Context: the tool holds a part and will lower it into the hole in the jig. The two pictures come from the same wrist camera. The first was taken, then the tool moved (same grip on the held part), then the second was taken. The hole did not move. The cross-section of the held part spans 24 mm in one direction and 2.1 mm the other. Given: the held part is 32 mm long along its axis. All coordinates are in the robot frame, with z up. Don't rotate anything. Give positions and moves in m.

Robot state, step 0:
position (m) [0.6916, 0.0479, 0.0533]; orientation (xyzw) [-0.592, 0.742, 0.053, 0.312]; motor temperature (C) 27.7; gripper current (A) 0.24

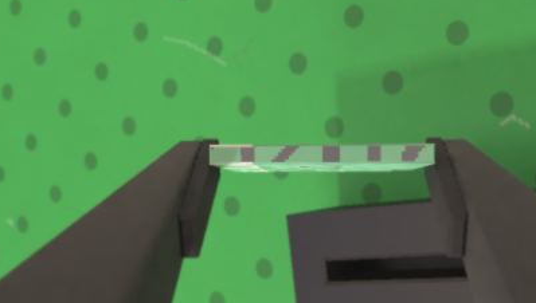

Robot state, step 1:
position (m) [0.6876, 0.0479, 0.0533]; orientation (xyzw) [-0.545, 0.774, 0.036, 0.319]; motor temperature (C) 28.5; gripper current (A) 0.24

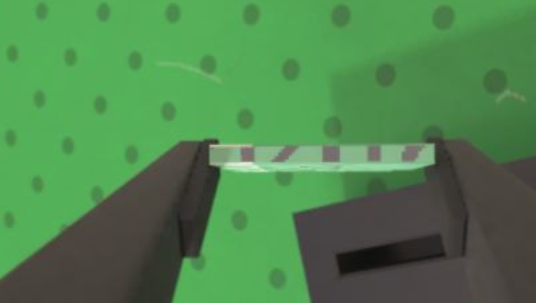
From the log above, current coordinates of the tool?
[0.6876, 0.0479, 0.0533]

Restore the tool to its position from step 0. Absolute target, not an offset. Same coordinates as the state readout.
[0.6916, 0.0479, 0.0533]

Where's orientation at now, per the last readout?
[-0.545, 0.774, 0.036, 0.319]
